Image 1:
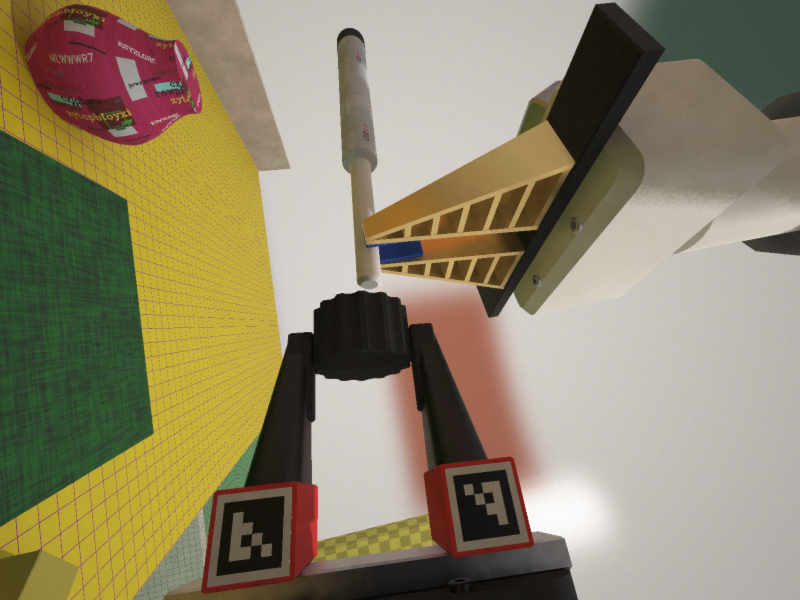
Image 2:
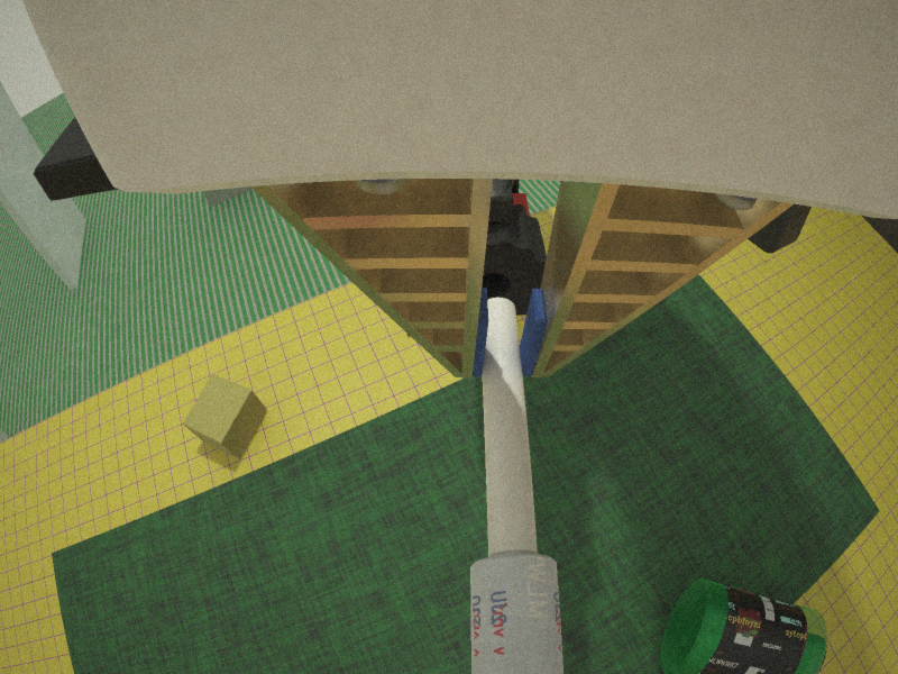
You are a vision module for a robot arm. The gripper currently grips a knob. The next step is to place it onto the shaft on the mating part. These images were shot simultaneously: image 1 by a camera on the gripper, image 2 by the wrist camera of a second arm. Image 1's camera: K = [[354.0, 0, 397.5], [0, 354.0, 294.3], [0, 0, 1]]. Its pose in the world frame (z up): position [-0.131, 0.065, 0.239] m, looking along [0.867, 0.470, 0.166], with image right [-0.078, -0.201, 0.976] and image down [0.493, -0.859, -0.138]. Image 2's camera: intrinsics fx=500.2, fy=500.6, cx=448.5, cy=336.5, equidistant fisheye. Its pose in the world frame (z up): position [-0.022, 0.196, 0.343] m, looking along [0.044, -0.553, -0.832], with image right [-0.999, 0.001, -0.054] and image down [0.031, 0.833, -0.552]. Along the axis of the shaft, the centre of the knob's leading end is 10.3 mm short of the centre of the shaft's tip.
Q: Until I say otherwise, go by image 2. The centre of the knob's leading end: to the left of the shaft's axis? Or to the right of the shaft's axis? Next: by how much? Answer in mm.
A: Left, 0.5 mm

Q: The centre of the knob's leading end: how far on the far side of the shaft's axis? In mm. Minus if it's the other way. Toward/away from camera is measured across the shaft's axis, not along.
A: 3.6

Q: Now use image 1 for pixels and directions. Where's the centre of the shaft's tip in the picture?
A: (369, 284)

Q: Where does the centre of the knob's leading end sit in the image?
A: (360, 313)

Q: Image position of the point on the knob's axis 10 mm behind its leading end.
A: (362, 342)

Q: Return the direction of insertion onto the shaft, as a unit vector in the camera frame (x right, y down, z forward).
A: [-0.11, -0.87, 0.48]

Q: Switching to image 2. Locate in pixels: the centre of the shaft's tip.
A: (497, 305)

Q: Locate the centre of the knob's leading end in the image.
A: (493, 285)

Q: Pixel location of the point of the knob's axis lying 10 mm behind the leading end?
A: (491, 259)

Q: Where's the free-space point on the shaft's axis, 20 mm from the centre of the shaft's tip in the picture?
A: (492, 249)

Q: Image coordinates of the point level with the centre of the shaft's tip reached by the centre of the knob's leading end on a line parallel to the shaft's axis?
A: (495, 316)

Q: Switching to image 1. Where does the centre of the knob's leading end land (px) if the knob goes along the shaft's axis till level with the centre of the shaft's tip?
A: (358, 285)
